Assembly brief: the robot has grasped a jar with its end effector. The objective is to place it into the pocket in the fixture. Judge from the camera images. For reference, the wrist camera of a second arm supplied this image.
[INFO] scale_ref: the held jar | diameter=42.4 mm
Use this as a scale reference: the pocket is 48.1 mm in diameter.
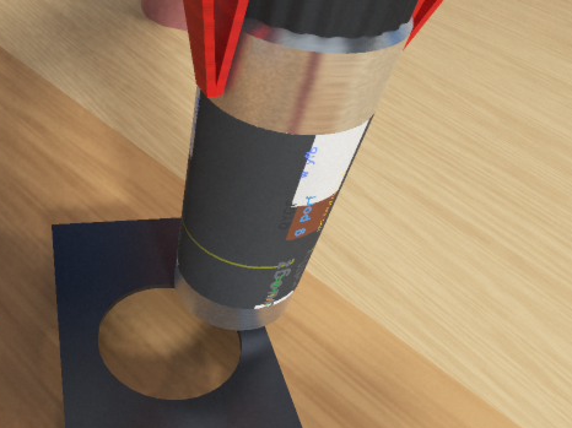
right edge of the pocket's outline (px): (241, 352)
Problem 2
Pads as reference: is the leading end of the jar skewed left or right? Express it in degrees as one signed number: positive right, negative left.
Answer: 1
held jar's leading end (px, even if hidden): (231, 286)
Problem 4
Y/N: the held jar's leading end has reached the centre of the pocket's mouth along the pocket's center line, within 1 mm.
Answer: yes
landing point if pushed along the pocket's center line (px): (231, 288)
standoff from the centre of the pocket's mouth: 0.6 mm
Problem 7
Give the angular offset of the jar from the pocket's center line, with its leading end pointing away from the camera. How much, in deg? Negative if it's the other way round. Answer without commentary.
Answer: 1
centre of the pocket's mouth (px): (170, 337)
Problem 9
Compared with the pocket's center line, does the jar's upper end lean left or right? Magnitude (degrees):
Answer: 1 degree left
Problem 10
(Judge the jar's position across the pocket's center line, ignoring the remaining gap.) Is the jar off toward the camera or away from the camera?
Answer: away from the camera
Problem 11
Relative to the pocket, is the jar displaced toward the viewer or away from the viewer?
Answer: Away from the viewer
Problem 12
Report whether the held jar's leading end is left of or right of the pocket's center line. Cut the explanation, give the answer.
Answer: right
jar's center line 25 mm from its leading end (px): (246, 233)
